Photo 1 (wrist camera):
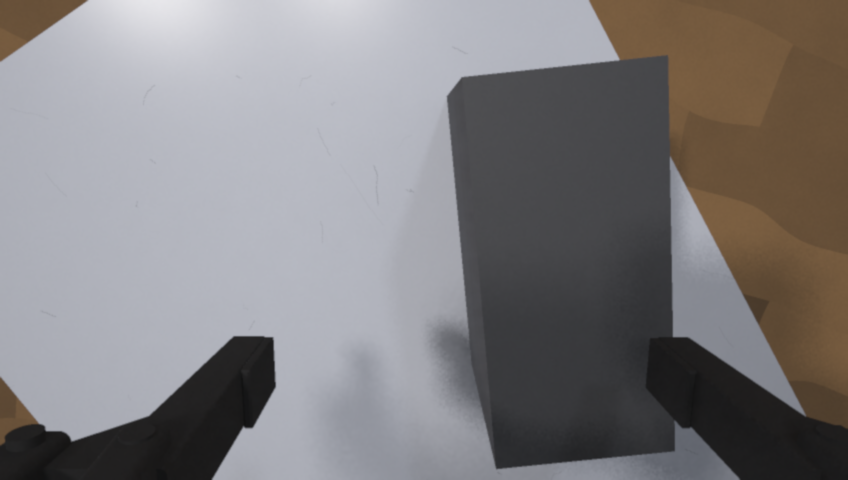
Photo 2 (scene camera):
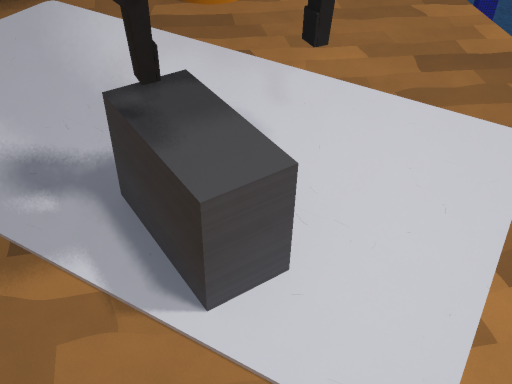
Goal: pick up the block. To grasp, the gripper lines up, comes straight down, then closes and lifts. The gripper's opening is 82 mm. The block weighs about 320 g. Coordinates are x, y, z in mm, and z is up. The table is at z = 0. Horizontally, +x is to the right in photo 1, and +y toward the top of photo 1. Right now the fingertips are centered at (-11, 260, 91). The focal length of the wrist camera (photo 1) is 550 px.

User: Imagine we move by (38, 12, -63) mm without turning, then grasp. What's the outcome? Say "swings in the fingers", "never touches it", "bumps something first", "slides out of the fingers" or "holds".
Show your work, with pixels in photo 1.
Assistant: Open fingertips: (437, 249) and (685, 250)
Their height above the table: 28 mm
Way in: clear.
The fingers overlap it by 42 mm from their tips.
Width at the pads: 50 mm
Once gripped, the pads press on it about 5° from head-on.
Weight: about 320 g
Center of mass: (545, 249), 2 mm horizontally from the middle of where it's gripped
The pads can hold that.
Answer: holds

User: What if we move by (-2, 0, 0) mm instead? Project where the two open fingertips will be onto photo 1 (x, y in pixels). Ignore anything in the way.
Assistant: (264, 361) and (636, 362)

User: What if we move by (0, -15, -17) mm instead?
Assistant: (295, 387) and (615, 388)
